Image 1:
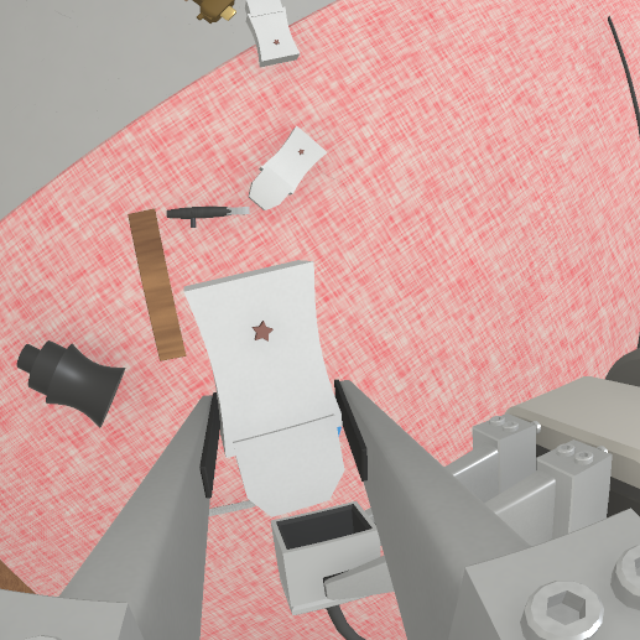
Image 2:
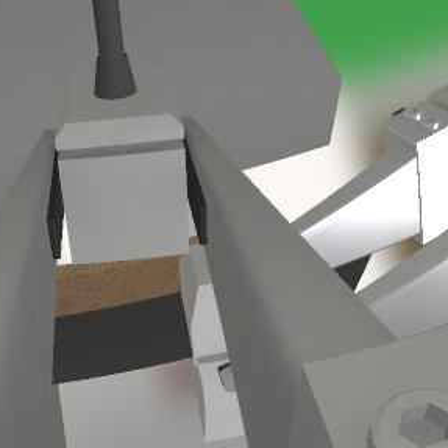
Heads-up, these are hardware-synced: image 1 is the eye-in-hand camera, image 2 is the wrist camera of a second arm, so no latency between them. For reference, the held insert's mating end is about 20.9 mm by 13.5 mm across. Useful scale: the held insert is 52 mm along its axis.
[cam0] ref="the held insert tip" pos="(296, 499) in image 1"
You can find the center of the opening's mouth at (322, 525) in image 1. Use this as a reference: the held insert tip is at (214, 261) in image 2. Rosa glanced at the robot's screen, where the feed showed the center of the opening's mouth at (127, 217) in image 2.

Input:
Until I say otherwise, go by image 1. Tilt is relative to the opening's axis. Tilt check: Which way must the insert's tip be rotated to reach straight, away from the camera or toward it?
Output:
The tip must be rotated 4° toward the camera.
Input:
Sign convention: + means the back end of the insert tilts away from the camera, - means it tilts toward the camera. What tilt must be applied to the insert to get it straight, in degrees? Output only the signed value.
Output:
+4
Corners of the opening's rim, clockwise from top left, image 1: (279, 522), (351, 505), (368, 527), (289, 547)
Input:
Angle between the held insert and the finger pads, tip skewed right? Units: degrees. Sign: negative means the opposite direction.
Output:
6
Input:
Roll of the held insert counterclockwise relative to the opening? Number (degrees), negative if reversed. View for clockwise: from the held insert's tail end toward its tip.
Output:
0
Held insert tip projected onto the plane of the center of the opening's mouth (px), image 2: (212, 182)
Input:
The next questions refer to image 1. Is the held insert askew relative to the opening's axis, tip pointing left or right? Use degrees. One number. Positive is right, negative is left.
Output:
4
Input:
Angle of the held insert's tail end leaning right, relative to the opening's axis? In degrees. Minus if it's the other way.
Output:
-4
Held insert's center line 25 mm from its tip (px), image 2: (219, 337)
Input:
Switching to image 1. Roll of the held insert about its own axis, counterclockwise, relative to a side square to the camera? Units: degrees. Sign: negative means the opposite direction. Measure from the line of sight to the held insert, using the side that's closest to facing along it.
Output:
7
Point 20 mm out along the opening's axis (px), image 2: (134, 301)
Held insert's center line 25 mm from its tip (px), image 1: (273, 400)
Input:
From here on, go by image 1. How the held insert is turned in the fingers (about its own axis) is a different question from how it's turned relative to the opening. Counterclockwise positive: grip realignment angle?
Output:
-10°
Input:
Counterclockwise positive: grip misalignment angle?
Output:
+10°
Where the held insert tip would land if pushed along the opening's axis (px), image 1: (305, 566)
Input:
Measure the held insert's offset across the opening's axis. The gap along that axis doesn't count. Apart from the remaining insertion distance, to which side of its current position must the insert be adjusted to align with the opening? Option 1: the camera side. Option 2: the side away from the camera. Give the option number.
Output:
2
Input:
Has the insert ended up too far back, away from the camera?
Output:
No
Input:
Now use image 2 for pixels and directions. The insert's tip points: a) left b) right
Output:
a
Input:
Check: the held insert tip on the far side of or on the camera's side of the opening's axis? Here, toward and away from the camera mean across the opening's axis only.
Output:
Far side
